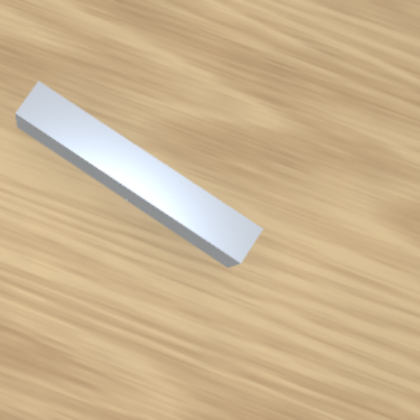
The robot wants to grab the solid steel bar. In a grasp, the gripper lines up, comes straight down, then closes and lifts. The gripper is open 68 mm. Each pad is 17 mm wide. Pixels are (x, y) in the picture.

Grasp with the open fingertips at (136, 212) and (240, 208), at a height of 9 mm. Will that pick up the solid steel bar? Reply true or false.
false
